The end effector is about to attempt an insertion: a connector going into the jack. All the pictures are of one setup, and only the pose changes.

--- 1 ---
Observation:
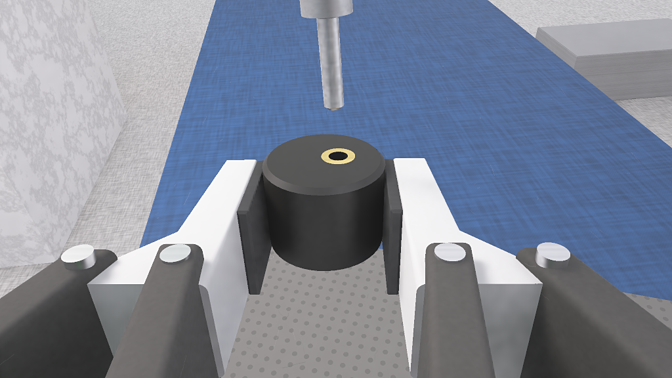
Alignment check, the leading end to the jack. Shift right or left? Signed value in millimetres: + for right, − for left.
0.6
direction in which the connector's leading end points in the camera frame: [0.07, 0.86, 0.50]

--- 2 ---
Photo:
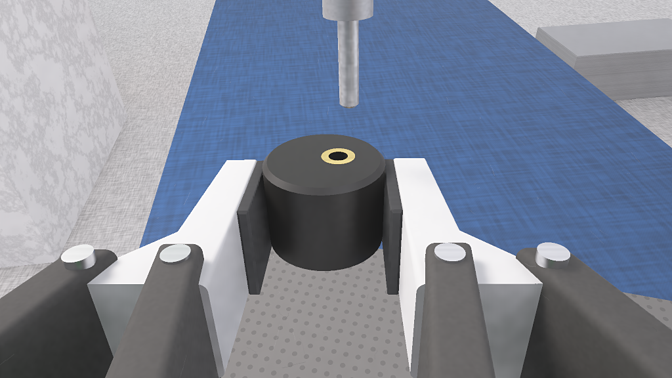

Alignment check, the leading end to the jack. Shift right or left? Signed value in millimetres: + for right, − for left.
-2.5
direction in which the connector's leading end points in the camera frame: [0.03, 0.84, 0.54]
